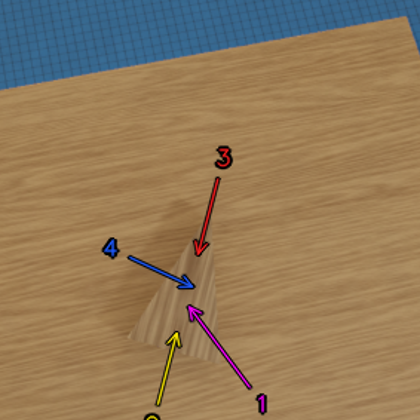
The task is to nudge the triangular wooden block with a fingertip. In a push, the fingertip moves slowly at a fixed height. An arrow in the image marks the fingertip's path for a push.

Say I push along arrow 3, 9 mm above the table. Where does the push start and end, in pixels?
From [217, 178] to [198, 253]

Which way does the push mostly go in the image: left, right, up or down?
down

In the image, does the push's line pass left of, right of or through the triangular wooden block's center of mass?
Through it

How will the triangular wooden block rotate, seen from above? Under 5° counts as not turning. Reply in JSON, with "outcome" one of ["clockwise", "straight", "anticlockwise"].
{"outcome": "straight"}
